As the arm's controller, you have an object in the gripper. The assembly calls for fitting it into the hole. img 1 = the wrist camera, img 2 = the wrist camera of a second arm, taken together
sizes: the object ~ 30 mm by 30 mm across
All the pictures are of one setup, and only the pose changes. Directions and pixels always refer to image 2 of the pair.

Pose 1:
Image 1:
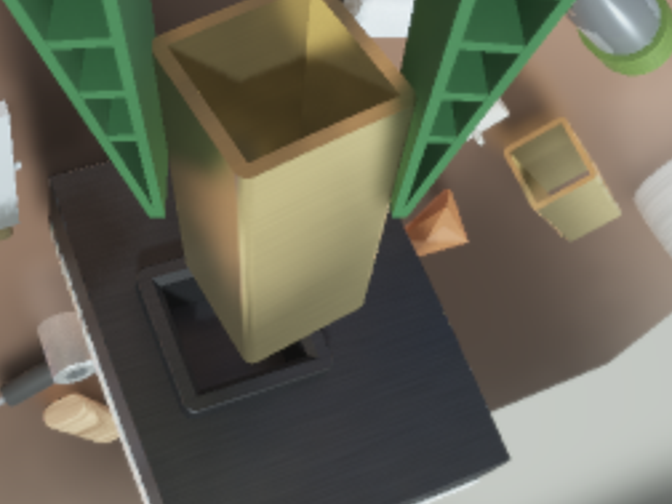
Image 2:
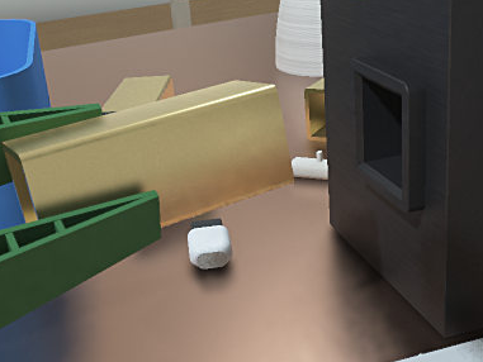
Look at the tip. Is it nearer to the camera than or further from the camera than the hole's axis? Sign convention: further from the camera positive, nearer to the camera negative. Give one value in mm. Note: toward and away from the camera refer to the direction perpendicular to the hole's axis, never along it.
-3.0

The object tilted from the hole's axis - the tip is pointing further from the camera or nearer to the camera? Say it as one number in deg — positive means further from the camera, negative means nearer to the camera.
+9

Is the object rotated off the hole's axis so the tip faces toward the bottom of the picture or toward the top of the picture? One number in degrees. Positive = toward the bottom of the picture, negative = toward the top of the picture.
-7

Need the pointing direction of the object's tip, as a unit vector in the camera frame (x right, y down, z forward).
[0.86, -0.30, 0.42]

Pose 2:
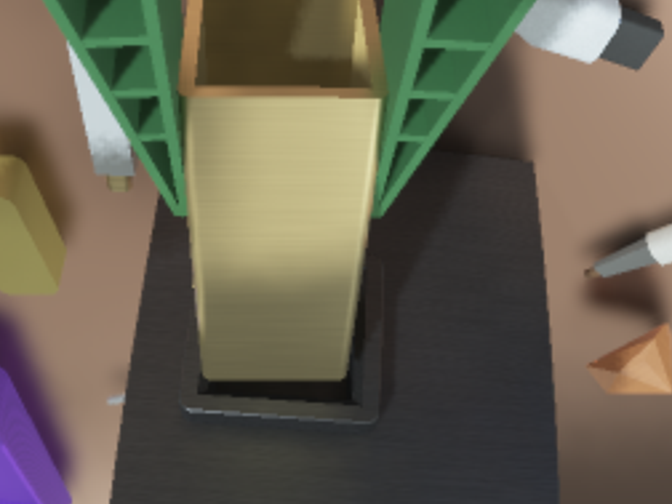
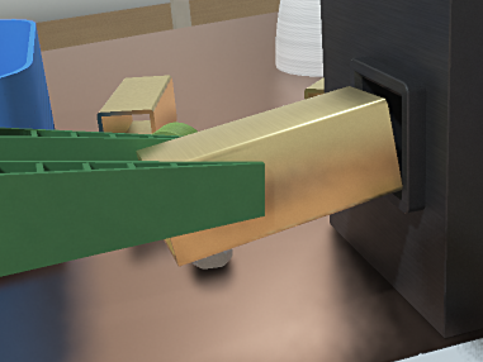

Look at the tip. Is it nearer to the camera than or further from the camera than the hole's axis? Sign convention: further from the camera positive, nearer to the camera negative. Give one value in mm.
-2.3

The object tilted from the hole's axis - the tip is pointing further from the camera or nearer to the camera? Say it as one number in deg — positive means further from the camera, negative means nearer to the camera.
-2

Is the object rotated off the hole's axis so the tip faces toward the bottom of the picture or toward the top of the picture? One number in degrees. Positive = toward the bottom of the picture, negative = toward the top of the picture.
-7

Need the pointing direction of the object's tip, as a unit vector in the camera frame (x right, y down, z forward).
[0.92, -0.31, 0.24]

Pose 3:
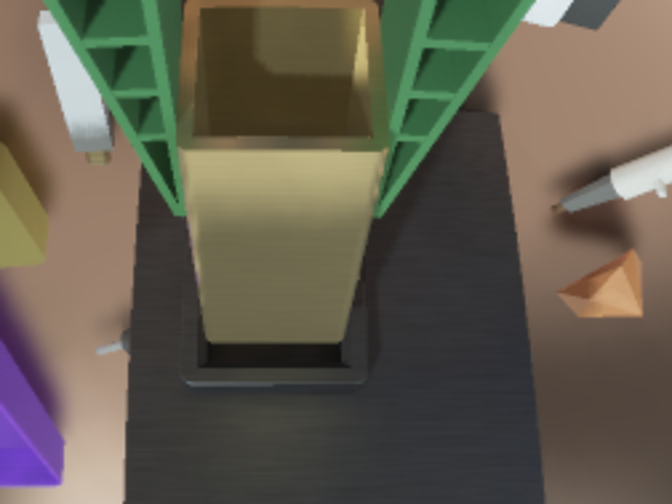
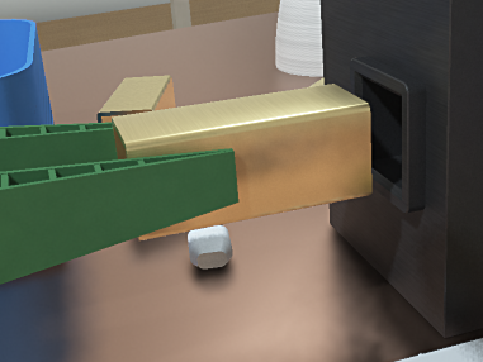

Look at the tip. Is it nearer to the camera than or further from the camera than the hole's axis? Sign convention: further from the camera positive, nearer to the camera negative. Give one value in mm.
0.0

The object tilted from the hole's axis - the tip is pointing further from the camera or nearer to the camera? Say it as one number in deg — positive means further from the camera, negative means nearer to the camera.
0

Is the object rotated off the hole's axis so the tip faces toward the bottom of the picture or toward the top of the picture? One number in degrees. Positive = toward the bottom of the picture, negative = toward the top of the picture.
0

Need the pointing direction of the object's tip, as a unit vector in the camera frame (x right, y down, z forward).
[0.94, -0.18, 0.29]
